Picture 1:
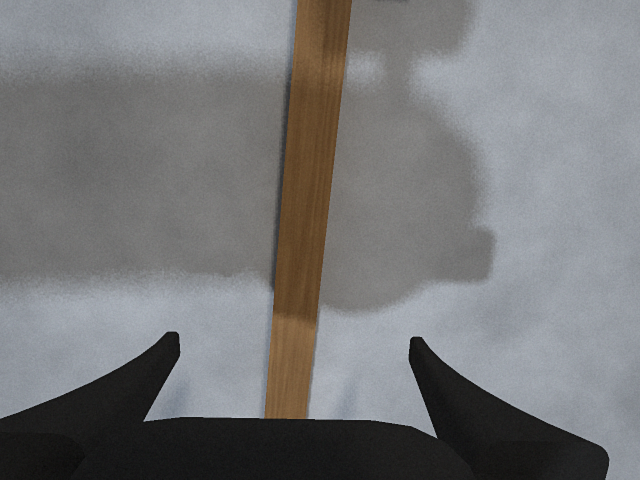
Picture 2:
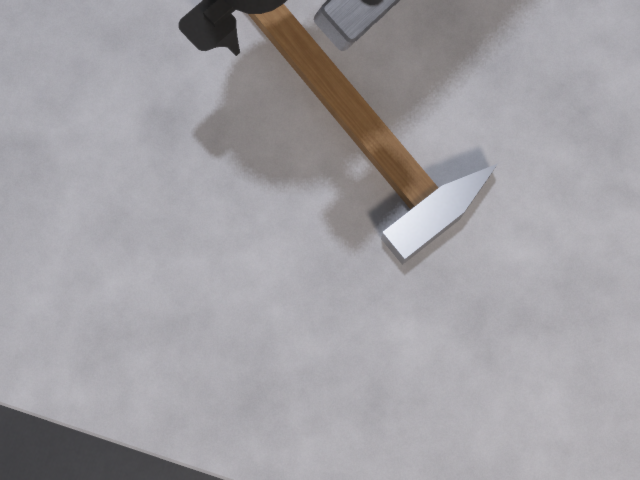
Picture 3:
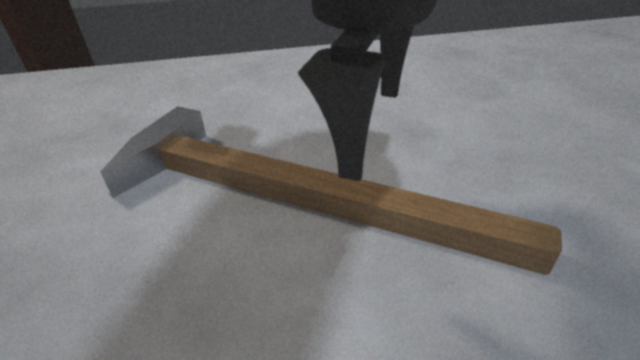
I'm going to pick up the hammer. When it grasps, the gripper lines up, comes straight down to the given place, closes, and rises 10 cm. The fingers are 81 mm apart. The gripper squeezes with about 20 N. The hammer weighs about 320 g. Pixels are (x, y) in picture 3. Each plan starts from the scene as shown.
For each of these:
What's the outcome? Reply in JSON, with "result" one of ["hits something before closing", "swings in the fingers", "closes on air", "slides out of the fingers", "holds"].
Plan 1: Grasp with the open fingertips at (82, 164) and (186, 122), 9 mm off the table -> {"result": "hits something before closing"}
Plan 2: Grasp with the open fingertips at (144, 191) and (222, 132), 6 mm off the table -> {"result": "holds"}
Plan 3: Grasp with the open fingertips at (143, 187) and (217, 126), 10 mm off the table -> {"result": "holds"}
